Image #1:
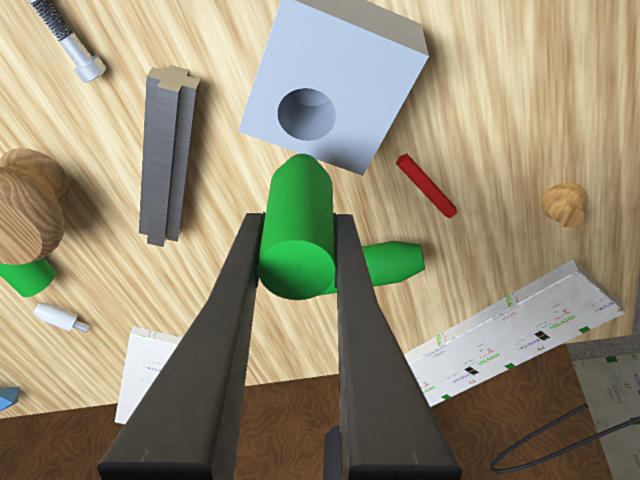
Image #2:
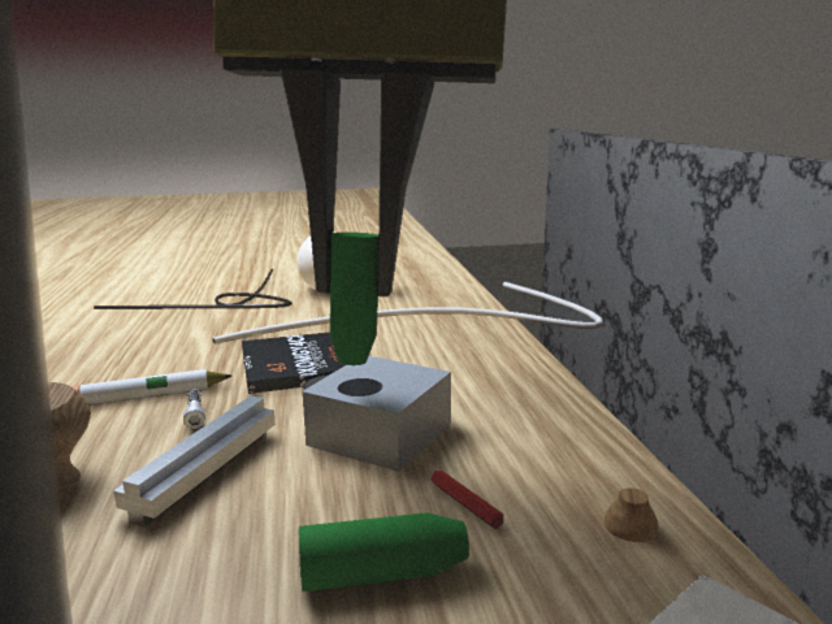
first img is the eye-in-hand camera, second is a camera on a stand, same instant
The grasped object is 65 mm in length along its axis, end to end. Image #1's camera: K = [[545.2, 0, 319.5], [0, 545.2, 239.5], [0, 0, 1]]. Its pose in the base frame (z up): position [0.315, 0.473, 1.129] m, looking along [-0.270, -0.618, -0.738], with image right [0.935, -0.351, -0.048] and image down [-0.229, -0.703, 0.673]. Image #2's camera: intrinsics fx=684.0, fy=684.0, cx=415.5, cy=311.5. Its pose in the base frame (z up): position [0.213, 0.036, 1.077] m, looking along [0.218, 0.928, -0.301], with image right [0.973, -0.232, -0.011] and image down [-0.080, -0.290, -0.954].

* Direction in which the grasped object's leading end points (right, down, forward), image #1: [0.00, -0.59, 0.81]
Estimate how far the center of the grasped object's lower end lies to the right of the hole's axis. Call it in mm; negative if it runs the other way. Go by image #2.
-3.5
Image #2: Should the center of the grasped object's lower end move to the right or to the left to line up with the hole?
Right
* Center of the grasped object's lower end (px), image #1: [302, 169]
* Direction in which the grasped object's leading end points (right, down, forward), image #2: [-0.05, 0.98, 0.20]
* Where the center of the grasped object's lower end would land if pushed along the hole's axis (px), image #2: [353, 397]
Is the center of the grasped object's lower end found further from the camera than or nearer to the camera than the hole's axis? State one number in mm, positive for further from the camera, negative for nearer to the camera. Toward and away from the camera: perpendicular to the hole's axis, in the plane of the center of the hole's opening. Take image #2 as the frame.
-12.8
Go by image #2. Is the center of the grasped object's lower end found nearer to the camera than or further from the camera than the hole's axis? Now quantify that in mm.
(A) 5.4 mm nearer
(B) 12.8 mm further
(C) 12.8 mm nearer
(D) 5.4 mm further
C
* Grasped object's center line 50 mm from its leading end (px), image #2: [355, 264]
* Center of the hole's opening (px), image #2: [360, 387]
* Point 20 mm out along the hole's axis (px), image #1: [303, 141]
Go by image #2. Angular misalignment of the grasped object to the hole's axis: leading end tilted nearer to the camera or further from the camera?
Nearer
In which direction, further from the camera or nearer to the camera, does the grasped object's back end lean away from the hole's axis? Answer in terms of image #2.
Further
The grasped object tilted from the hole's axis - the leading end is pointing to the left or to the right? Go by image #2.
Left
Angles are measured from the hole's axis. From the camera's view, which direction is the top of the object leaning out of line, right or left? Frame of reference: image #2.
Right
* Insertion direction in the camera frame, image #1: [0.05, -0.67, 0.74]
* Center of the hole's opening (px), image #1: [306, 115]
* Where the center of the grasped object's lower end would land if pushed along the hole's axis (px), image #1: [305, 142]
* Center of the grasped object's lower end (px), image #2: [352, 361]
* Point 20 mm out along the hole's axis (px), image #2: [358, 352]
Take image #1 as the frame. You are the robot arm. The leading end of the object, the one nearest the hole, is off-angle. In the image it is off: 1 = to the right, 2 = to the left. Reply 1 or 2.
2
